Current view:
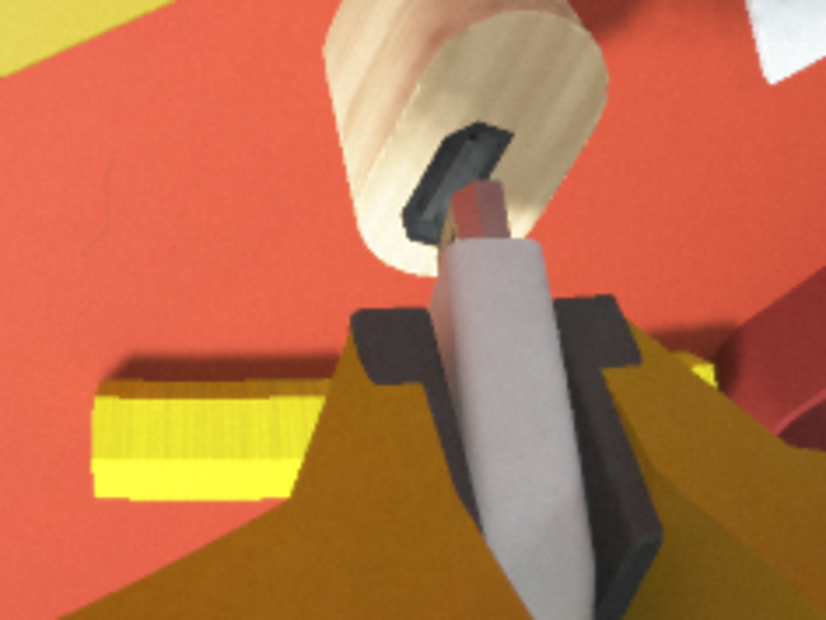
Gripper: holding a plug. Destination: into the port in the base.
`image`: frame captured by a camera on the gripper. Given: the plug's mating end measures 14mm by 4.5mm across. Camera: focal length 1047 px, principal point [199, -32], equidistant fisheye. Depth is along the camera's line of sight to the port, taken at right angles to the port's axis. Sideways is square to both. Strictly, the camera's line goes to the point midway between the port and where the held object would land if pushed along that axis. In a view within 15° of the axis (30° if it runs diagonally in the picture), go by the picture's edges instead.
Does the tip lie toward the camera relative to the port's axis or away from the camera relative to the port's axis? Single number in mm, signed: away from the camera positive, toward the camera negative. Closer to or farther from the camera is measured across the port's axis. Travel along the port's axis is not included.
-2.5
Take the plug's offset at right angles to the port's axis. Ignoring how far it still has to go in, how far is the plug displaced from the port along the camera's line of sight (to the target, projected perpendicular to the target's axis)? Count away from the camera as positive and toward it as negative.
-2.5 mm
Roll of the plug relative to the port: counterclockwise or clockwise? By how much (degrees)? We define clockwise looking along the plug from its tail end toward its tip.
Counterclockwise, 21°
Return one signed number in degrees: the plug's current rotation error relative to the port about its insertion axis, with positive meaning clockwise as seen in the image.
-21
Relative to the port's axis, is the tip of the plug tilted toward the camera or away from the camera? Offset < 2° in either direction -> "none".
Toward
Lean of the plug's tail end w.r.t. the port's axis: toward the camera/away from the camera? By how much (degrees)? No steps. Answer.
Away, 11°
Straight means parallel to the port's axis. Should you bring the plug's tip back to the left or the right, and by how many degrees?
The left, 8°
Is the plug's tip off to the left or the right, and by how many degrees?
The right, 8°
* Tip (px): [465, 225]
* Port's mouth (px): [450, 185]
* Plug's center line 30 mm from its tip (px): [499, 500]
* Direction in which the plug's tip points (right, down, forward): [0.06, -0.61, 0.79]
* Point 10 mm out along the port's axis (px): [470, 242]
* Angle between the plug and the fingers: 14°
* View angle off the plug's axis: 52°
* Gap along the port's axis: 10.1 mm
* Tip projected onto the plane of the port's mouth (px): [445, 168]
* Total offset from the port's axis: 2.5 mm
